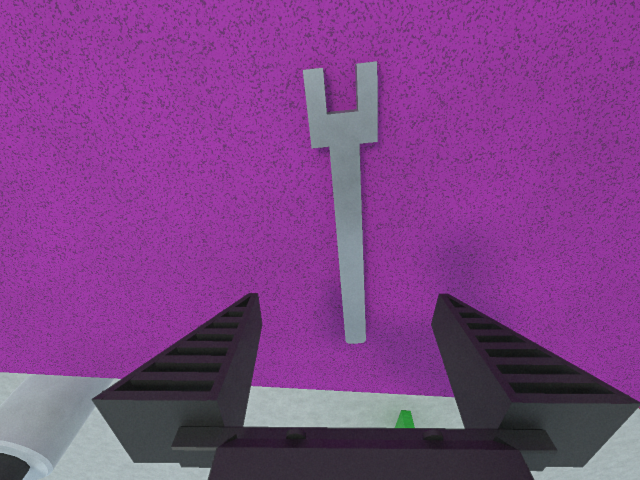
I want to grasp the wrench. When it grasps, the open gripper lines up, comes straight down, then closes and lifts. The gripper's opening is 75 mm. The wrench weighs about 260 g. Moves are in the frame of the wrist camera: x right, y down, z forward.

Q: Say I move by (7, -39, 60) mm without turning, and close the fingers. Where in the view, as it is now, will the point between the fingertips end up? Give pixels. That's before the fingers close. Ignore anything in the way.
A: (349, 226)

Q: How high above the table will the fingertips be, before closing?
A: 6 mm

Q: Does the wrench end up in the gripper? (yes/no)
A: yes
